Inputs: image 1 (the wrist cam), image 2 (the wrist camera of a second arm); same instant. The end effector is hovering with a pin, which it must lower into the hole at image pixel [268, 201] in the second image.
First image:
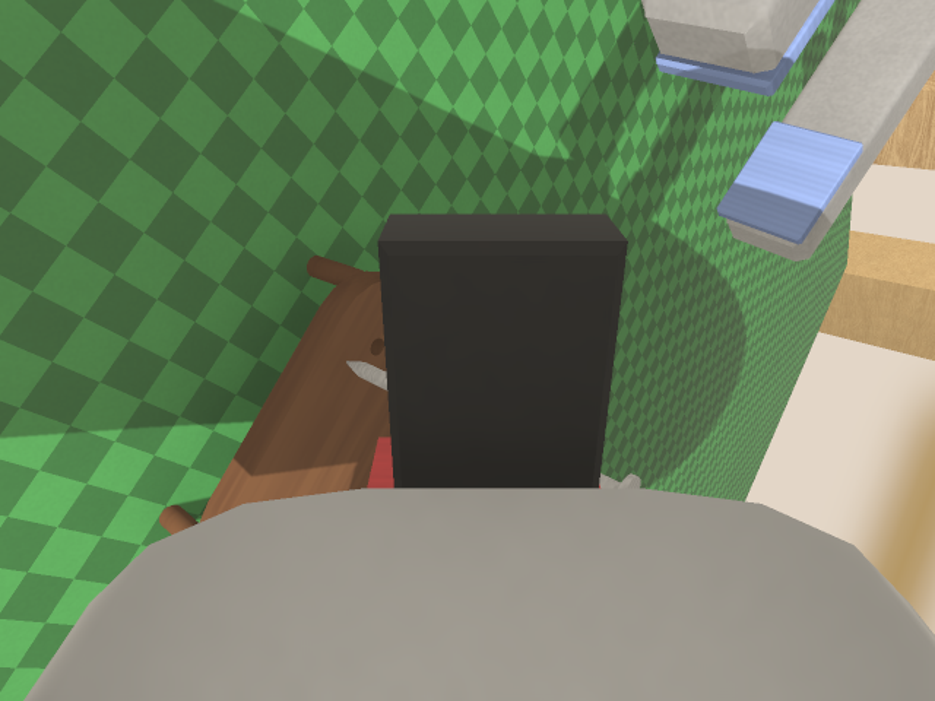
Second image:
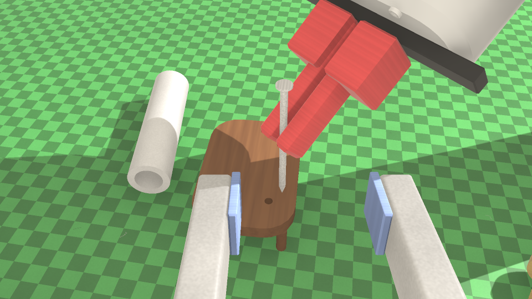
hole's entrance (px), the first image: [377, 346]
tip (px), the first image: [347, 362]
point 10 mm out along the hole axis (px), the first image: [410, 360]
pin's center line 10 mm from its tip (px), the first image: [380, 378]
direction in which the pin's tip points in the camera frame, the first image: [-0.76, -0.30, 0.58]
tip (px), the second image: [282, 192]
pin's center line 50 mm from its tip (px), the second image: [283, 111]
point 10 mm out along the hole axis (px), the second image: [268, 187]
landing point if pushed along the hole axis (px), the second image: [282, 192]
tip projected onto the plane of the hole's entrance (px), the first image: [346, 361]
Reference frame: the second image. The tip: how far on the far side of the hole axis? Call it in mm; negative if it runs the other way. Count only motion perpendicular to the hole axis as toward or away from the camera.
5.6
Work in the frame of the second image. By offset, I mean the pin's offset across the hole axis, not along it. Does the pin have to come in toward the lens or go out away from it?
in
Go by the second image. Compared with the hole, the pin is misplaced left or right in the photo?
Right
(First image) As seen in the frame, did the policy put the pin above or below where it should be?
Below
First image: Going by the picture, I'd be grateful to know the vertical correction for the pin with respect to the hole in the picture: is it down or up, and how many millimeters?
Up, 5.4 mm
